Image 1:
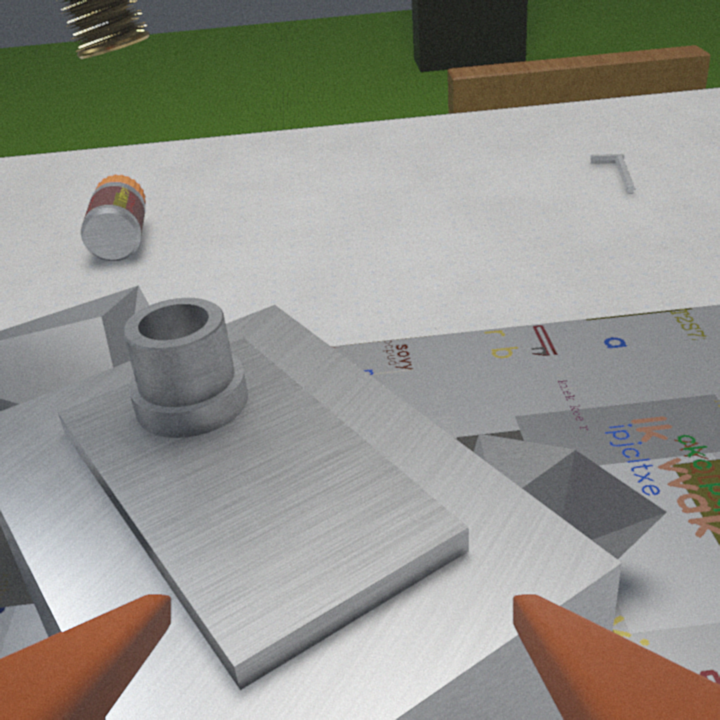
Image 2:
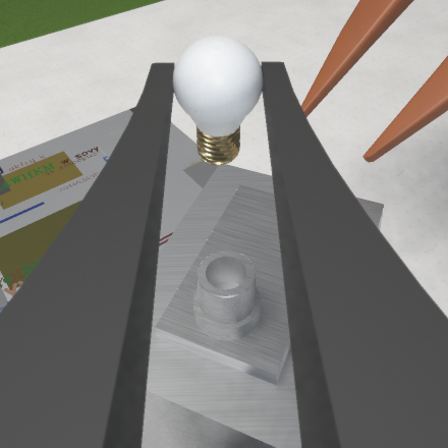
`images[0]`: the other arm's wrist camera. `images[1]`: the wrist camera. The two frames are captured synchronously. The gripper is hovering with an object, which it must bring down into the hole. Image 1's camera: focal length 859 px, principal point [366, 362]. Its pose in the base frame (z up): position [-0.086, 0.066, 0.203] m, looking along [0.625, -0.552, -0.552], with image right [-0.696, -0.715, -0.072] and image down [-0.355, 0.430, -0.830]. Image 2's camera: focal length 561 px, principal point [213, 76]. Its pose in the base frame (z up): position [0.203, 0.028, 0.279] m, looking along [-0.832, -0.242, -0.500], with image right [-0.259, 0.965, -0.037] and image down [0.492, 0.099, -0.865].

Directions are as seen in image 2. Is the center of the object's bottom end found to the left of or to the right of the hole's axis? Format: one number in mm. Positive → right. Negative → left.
-1.0
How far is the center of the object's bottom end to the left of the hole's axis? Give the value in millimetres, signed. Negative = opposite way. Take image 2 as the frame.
+1.0
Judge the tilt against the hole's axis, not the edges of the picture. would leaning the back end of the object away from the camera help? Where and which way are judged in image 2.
yes
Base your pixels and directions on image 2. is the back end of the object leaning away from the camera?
no
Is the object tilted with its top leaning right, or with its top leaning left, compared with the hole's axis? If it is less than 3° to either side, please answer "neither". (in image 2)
neither
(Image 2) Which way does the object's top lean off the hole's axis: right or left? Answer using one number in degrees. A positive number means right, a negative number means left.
+1.2
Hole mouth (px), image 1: [173, 321]
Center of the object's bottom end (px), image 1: [114, 47]
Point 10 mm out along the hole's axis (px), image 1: [164, 280]
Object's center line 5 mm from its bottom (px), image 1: [103, 18]
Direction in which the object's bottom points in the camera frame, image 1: [0.26, 0.85, 0.46]
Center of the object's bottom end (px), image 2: [218, 149]
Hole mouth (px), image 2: [226, 272]
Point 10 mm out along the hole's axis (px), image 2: [225, 253]
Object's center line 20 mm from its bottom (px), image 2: [218, 105]
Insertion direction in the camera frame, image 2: [0.04, 0.87, 0.50]
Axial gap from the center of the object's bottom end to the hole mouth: 57.4 mm
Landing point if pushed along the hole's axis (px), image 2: [223, 272]
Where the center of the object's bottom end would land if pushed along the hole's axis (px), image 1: [176, 319]
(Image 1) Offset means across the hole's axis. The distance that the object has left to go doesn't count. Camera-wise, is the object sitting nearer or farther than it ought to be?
farther
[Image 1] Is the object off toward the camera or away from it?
away
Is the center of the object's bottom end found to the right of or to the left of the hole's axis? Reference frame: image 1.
Right
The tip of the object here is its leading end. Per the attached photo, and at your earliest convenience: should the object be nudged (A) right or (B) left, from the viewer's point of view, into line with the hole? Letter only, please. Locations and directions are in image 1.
B
